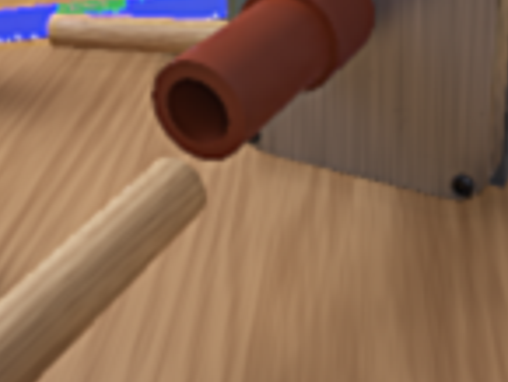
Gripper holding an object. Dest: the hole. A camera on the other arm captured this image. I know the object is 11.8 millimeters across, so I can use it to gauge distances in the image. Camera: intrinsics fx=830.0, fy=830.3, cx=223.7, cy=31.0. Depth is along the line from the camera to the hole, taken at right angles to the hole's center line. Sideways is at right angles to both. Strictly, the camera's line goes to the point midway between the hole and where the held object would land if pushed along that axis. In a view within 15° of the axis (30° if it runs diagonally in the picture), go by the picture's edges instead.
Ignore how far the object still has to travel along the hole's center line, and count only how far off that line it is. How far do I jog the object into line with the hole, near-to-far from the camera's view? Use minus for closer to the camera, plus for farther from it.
-8 mm
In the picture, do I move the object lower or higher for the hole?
Move it higher in the picture.
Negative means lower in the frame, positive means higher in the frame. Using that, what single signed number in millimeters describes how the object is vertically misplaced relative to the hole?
-8 mm
